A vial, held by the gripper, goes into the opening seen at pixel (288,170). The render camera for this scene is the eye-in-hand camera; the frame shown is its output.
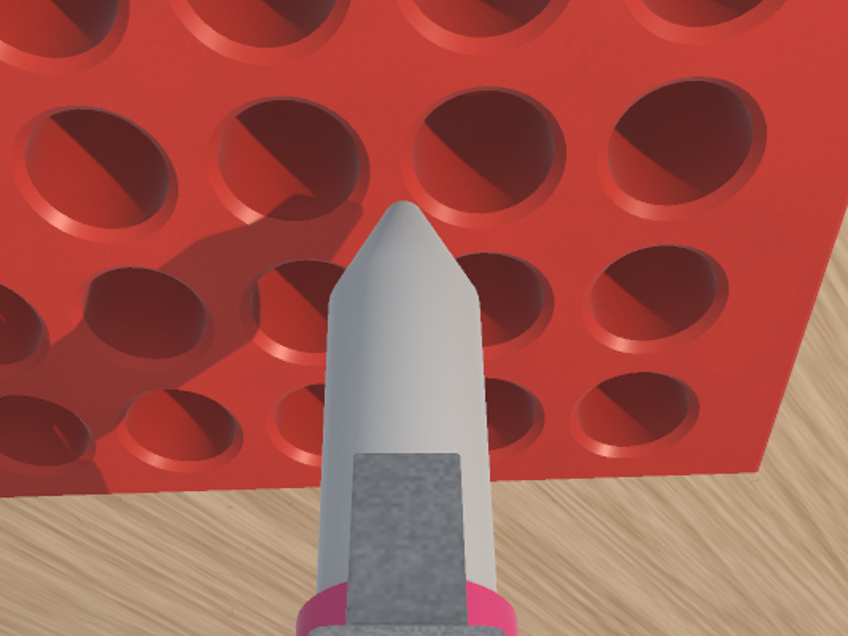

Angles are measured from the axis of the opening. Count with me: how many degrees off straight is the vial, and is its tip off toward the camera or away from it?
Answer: 5 degrees, toward the camera.
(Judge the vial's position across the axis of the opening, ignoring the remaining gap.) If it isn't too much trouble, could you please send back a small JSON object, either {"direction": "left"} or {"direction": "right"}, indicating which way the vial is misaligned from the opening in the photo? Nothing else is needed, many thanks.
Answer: {"direction": "right"}
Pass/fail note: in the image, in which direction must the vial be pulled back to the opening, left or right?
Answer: Left
